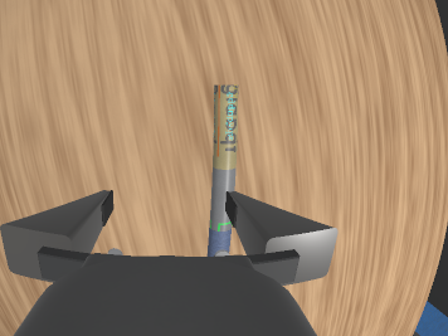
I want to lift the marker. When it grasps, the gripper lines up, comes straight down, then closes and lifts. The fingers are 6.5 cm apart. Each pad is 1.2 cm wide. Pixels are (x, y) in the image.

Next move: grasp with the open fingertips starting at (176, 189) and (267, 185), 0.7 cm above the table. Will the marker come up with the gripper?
Yes
